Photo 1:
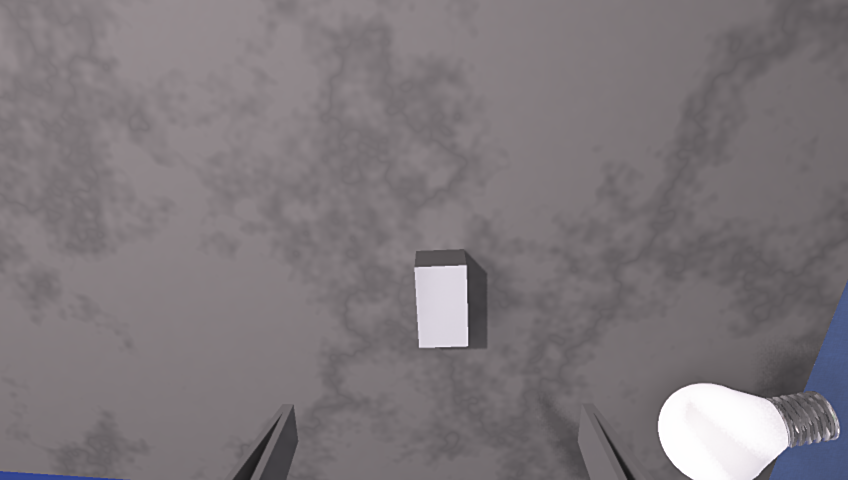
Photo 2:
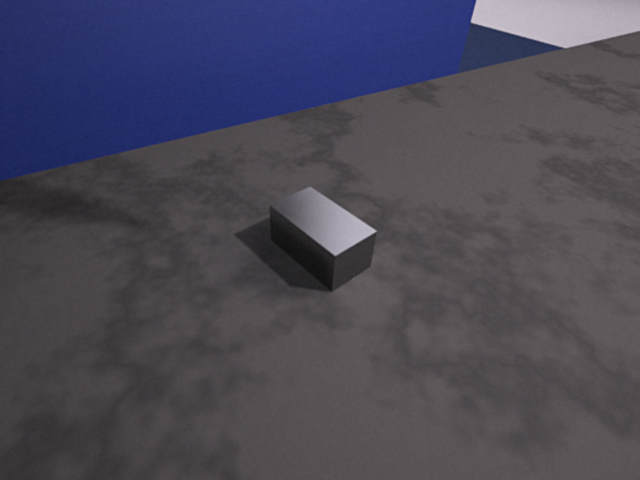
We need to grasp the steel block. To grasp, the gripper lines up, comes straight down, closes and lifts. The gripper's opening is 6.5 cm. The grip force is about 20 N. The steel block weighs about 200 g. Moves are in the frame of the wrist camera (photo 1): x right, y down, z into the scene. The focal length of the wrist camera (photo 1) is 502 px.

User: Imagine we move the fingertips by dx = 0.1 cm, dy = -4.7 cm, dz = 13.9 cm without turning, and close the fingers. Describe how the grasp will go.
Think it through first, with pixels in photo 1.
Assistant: Open fingertips: (368, 230) and (497, 229)
Their height above the table: 0.7 cm
Way in: clear.
Between the pads: nothing. They close 0.8 cm to the side of it.
Answer: The fingers miss it, and close on air.
